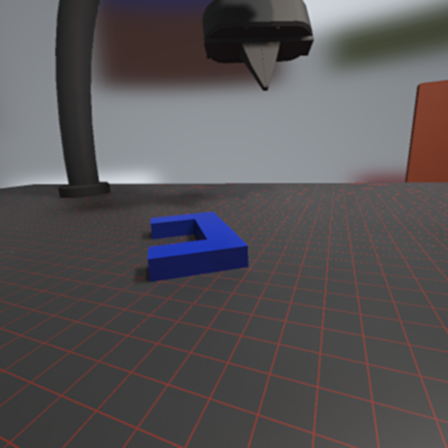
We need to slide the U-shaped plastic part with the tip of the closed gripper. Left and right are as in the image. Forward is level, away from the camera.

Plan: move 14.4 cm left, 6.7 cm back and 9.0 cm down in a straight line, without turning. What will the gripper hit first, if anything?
Nothing
